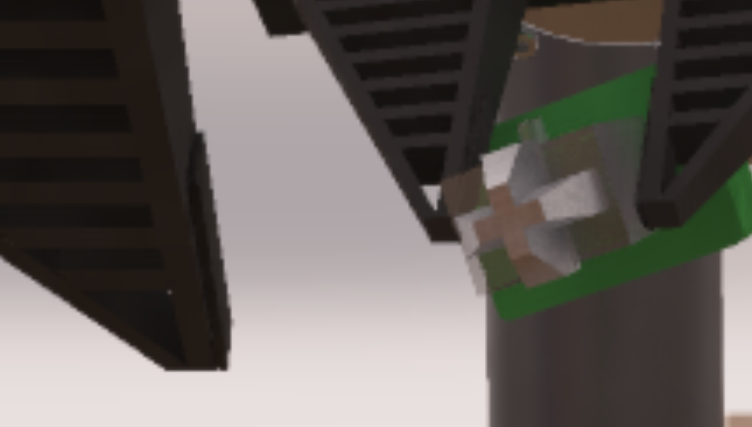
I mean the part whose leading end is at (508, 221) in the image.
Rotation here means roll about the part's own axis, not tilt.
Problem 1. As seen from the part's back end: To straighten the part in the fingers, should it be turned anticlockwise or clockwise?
Anticlockwise
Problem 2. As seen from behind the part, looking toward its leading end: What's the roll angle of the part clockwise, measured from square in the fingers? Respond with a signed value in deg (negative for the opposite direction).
15
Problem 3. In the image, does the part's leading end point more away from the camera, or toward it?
Toward
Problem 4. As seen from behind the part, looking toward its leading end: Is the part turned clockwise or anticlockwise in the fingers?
Clockwise
